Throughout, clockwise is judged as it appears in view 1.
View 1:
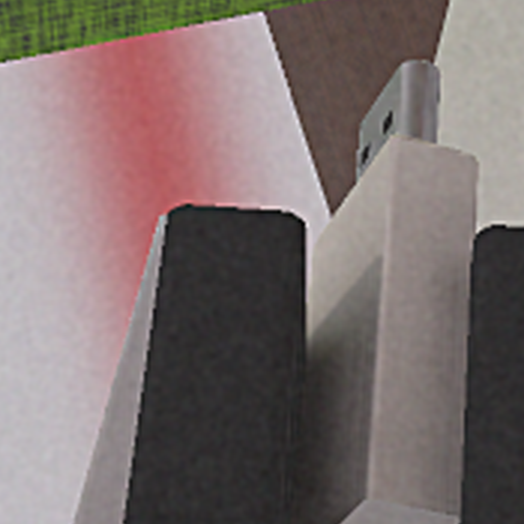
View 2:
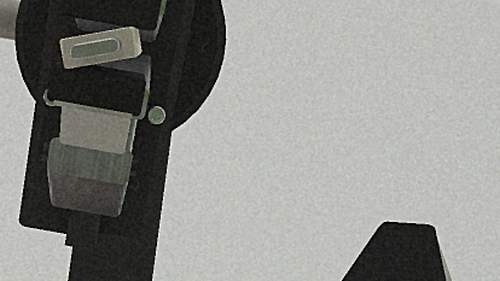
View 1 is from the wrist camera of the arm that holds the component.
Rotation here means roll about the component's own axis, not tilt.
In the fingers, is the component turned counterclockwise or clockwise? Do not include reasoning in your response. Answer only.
clockwise
